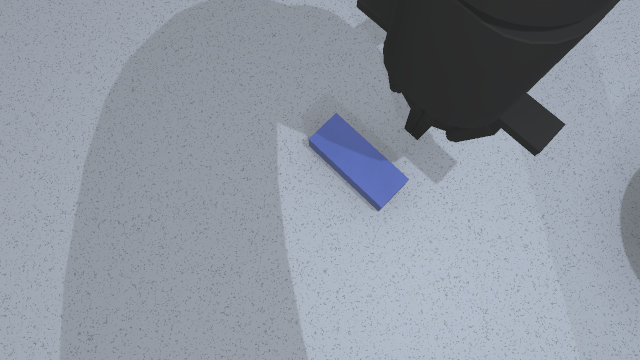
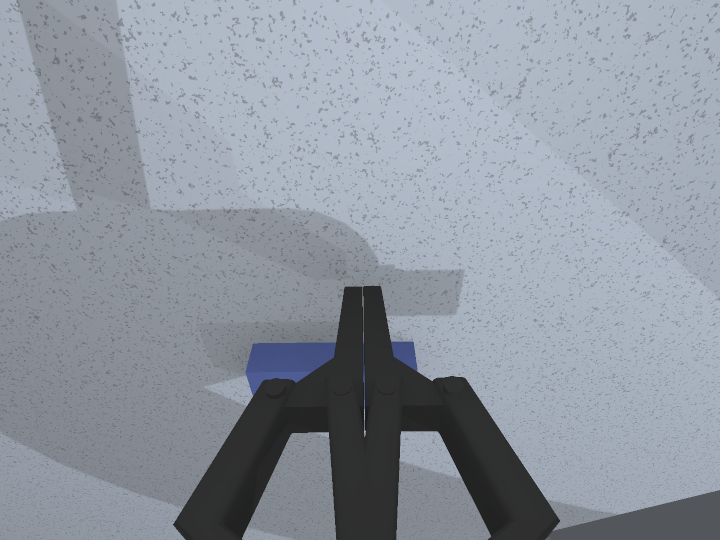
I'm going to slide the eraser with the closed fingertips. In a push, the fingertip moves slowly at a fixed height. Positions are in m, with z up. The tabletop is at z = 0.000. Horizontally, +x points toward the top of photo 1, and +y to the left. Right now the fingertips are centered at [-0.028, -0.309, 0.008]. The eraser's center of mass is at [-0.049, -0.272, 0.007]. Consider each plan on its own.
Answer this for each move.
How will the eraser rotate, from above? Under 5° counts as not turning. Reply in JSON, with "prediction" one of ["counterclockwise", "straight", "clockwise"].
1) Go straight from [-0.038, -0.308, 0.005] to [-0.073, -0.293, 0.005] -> {"prediction": "clockwise"}
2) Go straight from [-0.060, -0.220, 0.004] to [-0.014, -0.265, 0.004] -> {"prediction": "clockwise"}
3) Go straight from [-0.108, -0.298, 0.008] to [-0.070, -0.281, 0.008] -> {"prediction": "straight"}
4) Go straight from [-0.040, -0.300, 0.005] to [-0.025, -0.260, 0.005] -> {"prediction": "counterclockwise"}
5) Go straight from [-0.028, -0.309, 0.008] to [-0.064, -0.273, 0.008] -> {"prediction": "clockwise"}
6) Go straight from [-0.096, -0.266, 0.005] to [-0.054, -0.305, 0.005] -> {"prediction": "counterclockwise"}
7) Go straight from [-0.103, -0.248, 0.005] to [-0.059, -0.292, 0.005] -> {"prediction": "counterclockwise"}
